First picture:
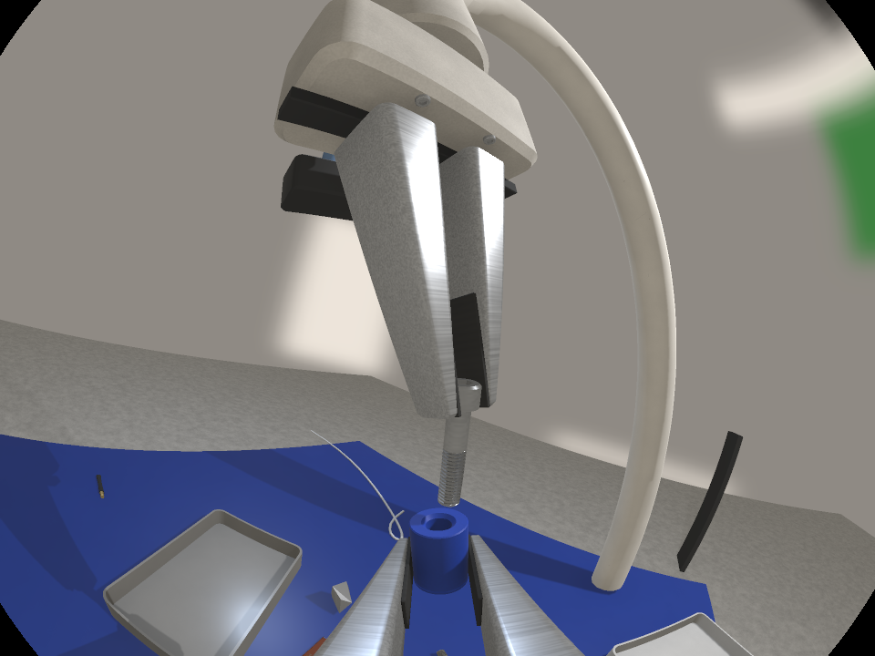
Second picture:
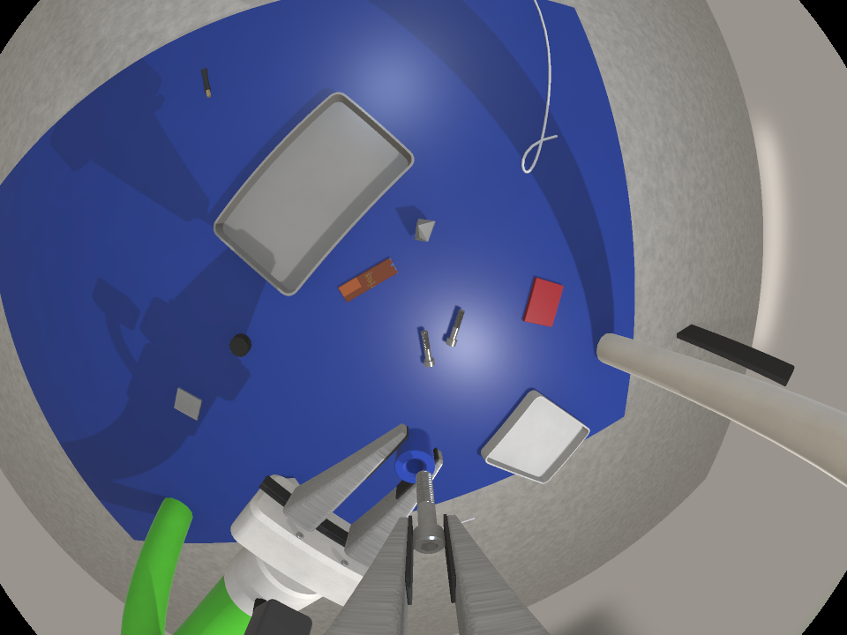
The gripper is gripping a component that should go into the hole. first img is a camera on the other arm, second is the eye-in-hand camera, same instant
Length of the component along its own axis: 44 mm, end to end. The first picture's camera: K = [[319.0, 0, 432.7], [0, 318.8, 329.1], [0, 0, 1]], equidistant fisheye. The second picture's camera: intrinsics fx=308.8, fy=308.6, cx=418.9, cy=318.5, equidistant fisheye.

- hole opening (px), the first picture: (438,521)
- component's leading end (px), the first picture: (448,501)
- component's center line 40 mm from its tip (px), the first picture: (460,393)
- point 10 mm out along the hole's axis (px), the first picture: (437,497)
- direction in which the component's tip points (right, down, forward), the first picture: [-0.08, 0.99, 0.07]
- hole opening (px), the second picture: (414,467)
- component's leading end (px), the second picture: (423,475)
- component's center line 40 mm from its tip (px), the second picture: (428,539)
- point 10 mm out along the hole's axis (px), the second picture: (414,478)
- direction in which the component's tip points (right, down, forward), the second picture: [-0.04, -0.23, 0.97]
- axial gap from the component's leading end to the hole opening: 0.71 cm
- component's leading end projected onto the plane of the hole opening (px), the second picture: (423,468)
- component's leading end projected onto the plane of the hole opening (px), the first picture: (449,517)
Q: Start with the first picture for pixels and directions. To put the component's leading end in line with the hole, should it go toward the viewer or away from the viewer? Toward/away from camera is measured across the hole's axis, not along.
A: toward
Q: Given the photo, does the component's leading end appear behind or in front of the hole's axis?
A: behind
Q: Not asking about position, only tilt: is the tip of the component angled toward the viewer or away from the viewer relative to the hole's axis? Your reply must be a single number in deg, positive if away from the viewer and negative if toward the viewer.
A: 6
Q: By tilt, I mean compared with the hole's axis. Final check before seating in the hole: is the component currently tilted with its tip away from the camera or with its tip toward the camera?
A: It is tilted with its tip 6° away from the camera.
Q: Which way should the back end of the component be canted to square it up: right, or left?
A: It should be canted left.
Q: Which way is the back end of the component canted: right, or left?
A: It's canted right.
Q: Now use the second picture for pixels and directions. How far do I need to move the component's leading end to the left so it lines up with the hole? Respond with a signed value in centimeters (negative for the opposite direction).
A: 0.44
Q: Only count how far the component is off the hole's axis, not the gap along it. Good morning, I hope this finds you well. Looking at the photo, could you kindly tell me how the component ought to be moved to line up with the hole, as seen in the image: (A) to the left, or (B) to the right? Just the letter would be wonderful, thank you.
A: A
